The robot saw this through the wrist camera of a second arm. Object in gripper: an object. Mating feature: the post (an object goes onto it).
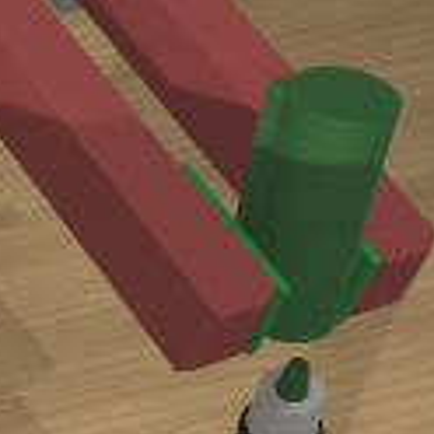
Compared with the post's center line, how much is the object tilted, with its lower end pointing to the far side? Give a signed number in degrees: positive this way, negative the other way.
-11
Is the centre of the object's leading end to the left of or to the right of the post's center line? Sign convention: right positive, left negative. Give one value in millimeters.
-3.9
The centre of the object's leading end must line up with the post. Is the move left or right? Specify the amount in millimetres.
3.9 mm right
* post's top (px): x=298, y=364
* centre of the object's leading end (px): x=284, y=314
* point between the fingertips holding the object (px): x=314, y=309
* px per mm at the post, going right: 7.1
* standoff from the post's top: 9.2 mm
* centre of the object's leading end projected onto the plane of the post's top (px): x=272, y=359
